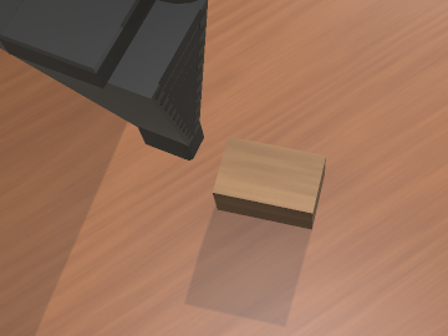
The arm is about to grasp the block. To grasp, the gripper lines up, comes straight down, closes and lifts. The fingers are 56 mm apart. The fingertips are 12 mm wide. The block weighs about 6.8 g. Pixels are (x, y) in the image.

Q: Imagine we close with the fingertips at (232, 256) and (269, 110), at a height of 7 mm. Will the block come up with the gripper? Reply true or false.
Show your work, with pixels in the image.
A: Way in: clear.
The fingers overlap it by 9 mm from their tips.
Width at the pads: 20 mm
Once gripped, the pads press on it head-on.
Weight: about 6.8 g
Center of mass: (270, 183), 7 mm horizontally from the middle of where it's gripped
The pads can hold that.
Answer: true
